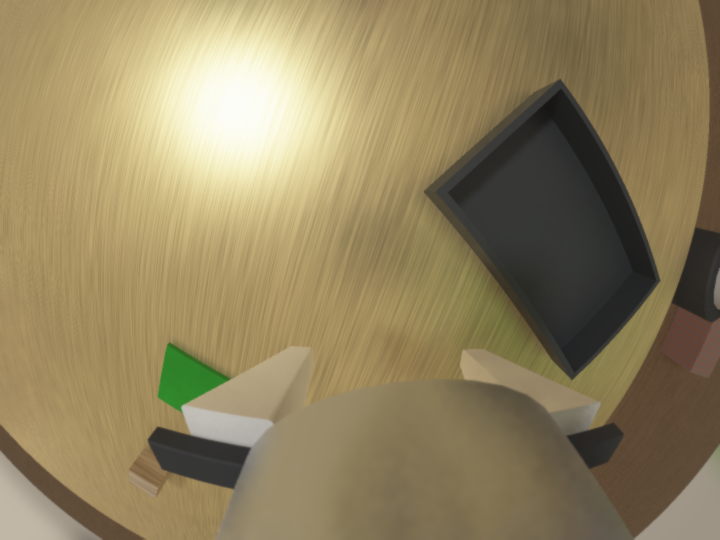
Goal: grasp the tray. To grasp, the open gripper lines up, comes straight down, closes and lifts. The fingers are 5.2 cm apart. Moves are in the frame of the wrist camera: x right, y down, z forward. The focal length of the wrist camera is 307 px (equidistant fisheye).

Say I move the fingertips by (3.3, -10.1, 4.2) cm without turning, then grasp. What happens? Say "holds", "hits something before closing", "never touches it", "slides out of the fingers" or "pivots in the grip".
hits something before closing

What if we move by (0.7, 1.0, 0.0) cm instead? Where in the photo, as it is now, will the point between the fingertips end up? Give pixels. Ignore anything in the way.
(408, 384)

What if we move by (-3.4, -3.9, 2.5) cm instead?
(302, 249)
